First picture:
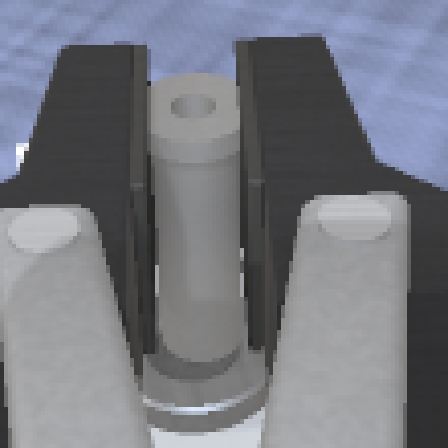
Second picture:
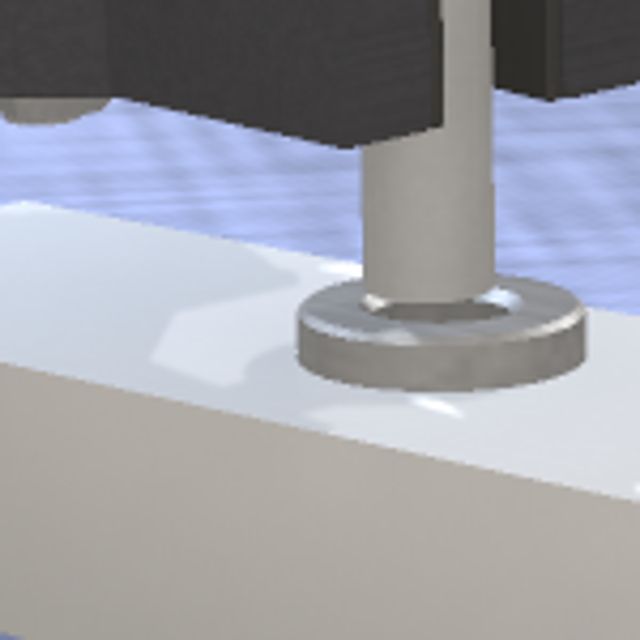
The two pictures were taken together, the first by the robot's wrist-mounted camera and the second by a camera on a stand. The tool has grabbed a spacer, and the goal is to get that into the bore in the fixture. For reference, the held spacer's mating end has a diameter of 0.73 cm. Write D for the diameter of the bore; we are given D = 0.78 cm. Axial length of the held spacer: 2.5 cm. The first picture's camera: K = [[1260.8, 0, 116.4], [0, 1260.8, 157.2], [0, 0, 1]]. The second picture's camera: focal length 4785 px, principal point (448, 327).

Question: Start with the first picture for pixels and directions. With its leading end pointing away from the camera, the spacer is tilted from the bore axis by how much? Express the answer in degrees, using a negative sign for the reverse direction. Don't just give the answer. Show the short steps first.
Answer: If it were straight, the spacer would be seen about 45° from end-on
It's seen about 46° from end-on
Its upper end leans 46 - 45 = 1° farther from the camera, so its leading end points closer to the camera
=> -1
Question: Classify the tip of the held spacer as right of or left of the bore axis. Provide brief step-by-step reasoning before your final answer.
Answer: Leading end at (202, 333), bore at (193, 344)
Gap along the axis ≈ 1.2 mm
Pushed straight in, it lands at (203, 343)
Its miss has a component of 9.8 px right
Scale that way ≈ 10.91 px/mm
Offset = 9.8 / 10.91 = 0.9 mm
=> Right
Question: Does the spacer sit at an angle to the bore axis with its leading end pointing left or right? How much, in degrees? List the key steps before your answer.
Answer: Leading end at (202, 333)
20 mm back along its center line: (195, 155)
If it were straight, that would be at (186, 160)
The difference has a component of 9.2 px right
At about 12.25 px/mm, that's 9.2 / 12.25 = 0.8 mm
Its upper end leans asin(0.8 / 20) = 2° that way, so its leading end points left
=> Left, 2°
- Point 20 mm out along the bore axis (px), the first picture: (176, 172)
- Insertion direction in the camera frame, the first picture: [0.10, 0.79, 0.60]
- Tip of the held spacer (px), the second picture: (429, 284)
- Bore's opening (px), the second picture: (441, 303)
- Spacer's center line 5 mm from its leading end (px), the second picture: (427, 197)
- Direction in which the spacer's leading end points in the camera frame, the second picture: [0.02, 0.96, 0.29]
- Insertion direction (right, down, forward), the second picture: [0.01, 0.97, 0.24]
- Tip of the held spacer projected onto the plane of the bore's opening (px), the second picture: (429, 306)
